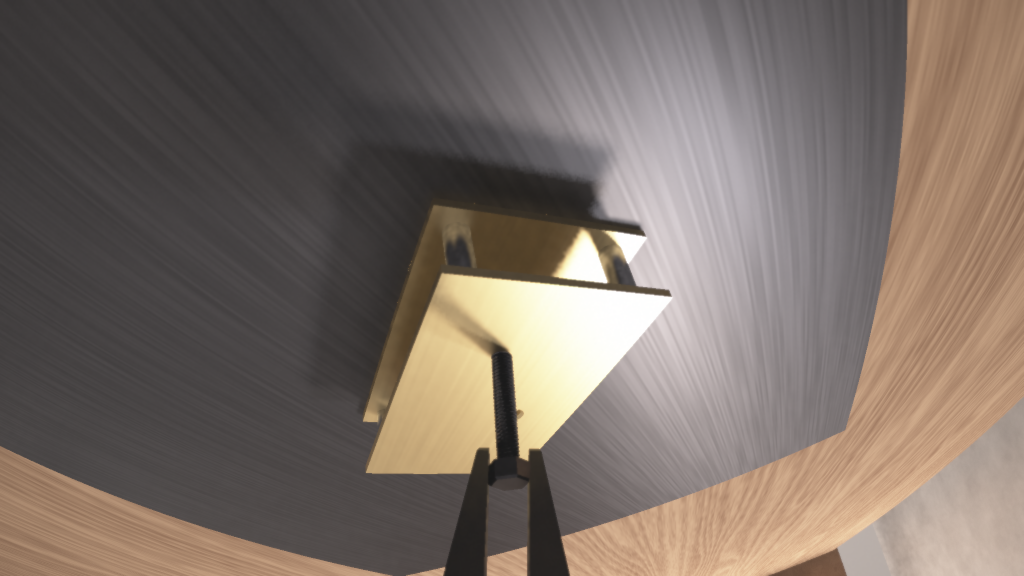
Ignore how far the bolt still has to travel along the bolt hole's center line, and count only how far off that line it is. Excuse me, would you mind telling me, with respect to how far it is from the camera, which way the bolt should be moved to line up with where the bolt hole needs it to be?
Farther from the camera
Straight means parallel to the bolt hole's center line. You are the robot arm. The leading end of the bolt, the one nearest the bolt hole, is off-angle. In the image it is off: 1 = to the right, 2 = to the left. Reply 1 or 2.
1
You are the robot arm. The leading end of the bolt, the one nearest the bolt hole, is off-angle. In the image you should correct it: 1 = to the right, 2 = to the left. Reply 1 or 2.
2
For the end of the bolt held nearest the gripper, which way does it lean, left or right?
left
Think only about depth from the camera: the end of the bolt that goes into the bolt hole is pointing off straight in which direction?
Away from the camera
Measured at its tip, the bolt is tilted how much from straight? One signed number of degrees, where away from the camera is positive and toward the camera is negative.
+2°
